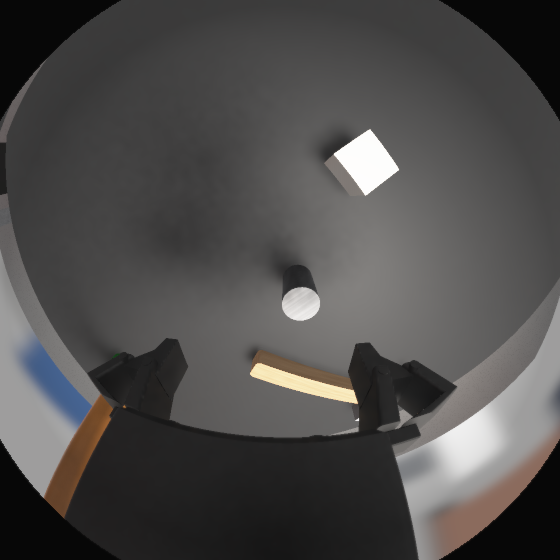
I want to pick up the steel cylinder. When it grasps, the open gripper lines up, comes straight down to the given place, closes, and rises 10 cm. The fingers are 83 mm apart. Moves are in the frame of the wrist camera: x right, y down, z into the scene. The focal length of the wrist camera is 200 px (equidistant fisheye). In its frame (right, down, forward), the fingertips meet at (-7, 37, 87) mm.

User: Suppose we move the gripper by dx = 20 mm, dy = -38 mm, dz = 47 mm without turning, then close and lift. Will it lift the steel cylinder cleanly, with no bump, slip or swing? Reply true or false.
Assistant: true

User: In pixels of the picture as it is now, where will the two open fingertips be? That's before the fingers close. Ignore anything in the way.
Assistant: (237, 280) and (356, 279)

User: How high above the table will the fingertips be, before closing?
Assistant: 21 mm

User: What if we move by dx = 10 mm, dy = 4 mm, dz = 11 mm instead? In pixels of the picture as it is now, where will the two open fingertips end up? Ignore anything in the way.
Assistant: (208, 356) and (360, 356)

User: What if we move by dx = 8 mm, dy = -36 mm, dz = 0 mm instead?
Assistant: (194, 283) and (371, 283)

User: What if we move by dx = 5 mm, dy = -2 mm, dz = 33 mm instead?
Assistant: (213, 335) and (342, 336)

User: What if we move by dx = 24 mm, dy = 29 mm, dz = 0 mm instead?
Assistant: (232, 407) and (385, 400)

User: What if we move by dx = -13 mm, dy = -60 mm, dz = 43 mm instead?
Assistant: (192, 248) and (312, 245)

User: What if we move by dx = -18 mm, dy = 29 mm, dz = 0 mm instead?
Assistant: (163, 395) and (311, 410)

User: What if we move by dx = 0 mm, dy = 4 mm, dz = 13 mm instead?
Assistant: (193, 352) and (343, 356)
